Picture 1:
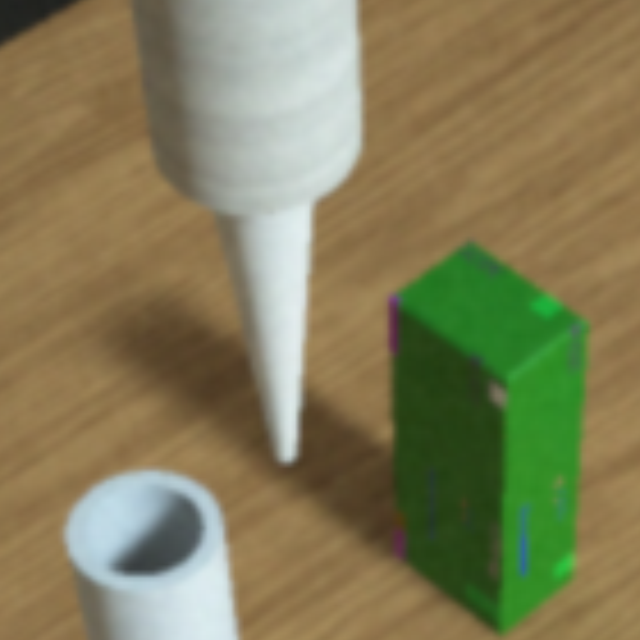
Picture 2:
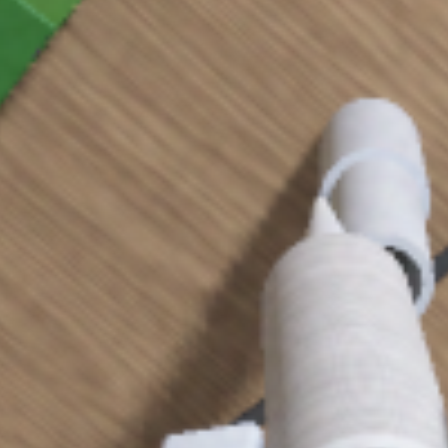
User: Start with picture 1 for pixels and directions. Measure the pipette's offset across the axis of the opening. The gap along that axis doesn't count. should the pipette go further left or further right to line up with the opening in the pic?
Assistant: further left
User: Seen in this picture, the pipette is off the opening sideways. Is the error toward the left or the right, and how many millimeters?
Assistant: Toward the right, 16 mm
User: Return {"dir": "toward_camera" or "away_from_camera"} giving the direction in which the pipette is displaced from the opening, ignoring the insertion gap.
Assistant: {"dir": "away_from_camera"}
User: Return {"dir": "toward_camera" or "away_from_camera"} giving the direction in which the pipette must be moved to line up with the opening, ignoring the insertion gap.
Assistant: {"dir": "toward_camera"}
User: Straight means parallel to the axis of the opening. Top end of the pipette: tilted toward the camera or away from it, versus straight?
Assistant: Toward
